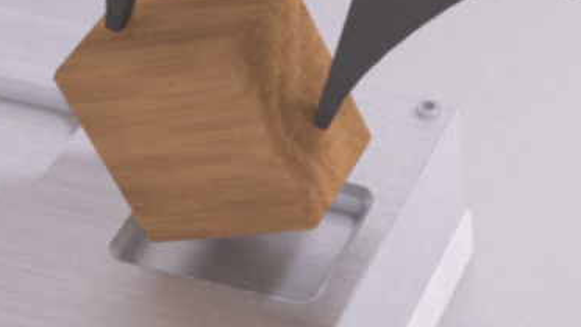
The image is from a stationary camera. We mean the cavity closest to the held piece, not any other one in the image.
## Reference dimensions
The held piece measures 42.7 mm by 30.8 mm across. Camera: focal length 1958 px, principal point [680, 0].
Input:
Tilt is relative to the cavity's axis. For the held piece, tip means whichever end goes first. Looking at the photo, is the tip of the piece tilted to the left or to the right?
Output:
To the right.

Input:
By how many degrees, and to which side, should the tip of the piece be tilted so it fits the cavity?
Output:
18° to the left

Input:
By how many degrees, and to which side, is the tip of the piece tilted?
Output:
18° to the right

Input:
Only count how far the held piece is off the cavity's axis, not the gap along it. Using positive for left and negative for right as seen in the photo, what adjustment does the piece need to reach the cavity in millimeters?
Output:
+5 mm

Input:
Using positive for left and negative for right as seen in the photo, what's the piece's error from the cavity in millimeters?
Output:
-5 mm

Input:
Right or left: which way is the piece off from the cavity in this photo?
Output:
It's off to the right.

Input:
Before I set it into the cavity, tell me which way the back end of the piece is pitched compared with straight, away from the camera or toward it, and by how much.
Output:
Away from the camera by 12°

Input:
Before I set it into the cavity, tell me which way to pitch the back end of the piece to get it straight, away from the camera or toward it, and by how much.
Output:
Toward the camera by 12°
